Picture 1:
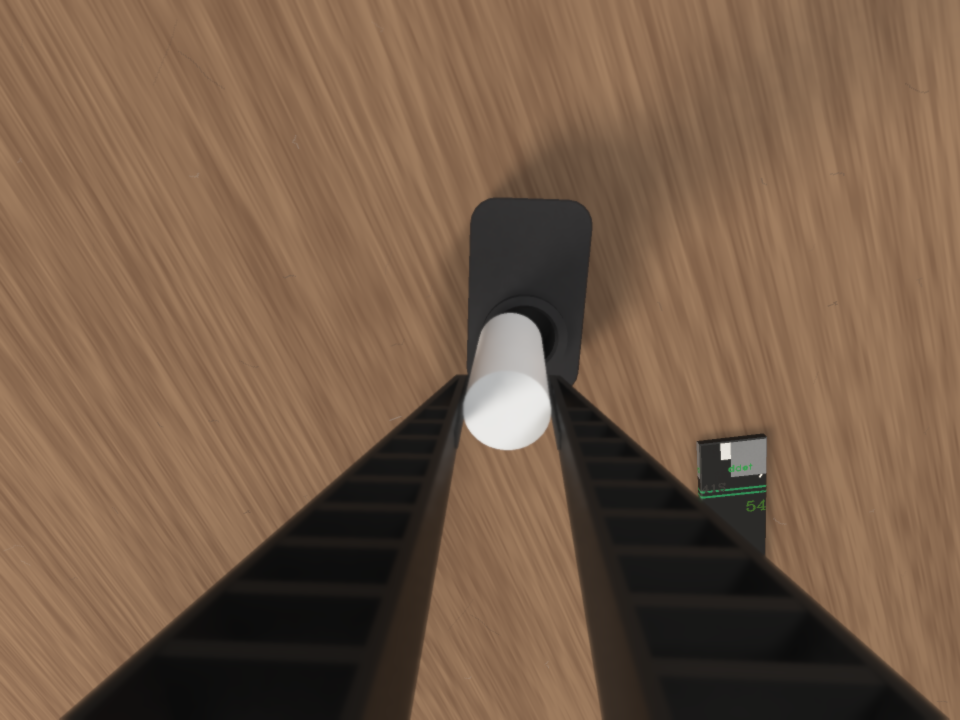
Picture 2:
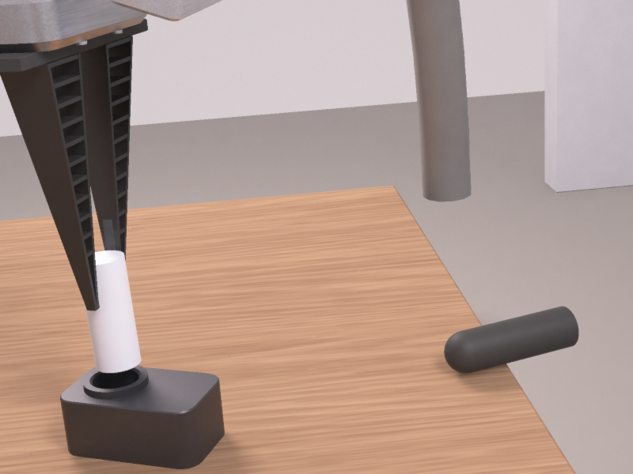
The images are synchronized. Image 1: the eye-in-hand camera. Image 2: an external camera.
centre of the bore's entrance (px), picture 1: (524, 339)
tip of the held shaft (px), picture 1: (510, 343)
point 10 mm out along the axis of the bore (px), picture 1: (525, 346)
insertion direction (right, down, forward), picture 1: [0.05, -0.31, 0.95]
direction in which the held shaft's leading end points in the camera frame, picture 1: [0.07, -0.35, 0.94]
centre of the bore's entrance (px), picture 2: (115, 377)
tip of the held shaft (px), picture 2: (118, 363)
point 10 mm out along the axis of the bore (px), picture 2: (112, 359)
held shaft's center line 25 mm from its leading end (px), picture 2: (110, 316)
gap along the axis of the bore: 5.2 mm
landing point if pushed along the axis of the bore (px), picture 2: (119, 372)
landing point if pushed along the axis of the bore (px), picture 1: (510, 339)
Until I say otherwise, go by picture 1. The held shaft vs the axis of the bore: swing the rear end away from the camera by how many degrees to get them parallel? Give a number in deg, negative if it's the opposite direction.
-2
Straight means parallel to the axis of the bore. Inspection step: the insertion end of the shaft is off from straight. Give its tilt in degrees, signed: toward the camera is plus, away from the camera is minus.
2°
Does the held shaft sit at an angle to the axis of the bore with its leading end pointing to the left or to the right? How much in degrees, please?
1° right
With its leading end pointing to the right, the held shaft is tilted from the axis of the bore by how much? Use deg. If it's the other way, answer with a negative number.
+1
